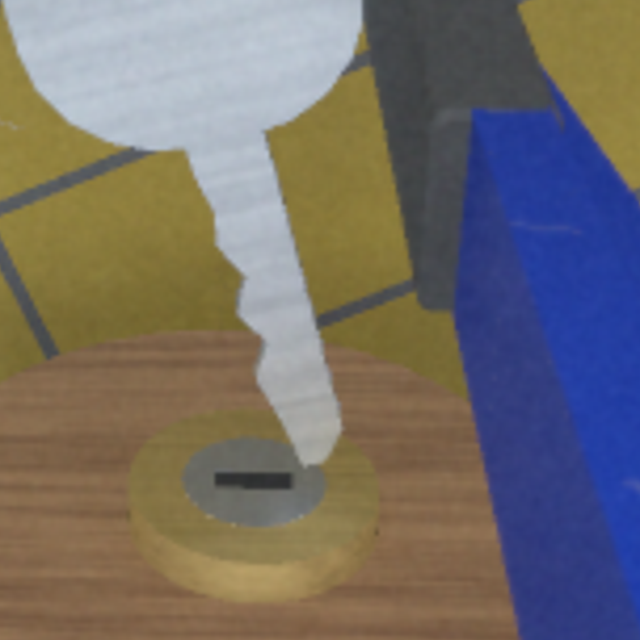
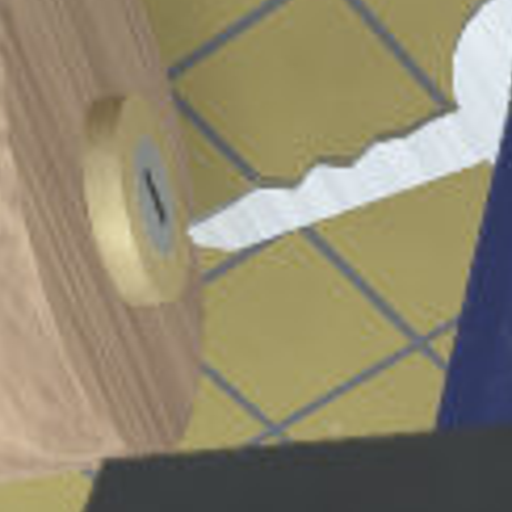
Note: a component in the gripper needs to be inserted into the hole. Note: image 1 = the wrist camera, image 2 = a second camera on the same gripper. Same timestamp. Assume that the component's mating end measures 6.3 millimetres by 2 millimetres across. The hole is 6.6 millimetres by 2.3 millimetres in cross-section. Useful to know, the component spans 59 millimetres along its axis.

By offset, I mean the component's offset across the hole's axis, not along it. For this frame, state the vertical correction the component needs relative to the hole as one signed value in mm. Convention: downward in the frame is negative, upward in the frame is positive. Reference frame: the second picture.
+4.2 mm
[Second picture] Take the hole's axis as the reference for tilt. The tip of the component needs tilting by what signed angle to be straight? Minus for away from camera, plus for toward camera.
+14°
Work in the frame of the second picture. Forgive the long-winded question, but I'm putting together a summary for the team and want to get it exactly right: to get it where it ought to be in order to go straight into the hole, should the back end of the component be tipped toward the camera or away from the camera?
Away
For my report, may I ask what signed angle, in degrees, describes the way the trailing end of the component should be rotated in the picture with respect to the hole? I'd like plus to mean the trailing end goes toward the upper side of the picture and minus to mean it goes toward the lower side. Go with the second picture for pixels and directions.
-9°
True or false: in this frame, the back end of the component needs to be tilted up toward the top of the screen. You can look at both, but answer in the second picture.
False
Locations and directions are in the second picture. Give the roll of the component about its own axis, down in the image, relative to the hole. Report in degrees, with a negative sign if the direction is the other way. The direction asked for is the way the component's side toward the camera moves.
0
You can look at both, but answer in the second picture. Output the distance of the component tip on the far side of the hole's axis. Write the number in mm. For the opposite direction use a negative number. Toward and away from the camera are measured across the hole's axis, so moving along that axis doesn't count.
2.6
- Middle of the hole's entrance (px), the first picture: (253, 480)
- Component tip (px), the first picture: (312, 455)
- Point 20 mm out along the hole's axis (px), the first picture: (262, 268)
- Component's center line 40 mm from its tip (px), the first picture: (200, 50)
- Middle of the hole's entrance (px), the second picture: (155, 196)
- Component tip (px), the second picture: (194, 231)
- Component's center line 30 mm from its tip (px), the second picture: (452, 137)
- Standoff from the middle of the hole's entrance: 2.6 mm
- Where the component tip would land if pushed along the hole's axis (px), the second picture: (169, 235)
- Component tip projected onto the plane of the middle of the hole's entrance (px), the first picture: (311, 482)
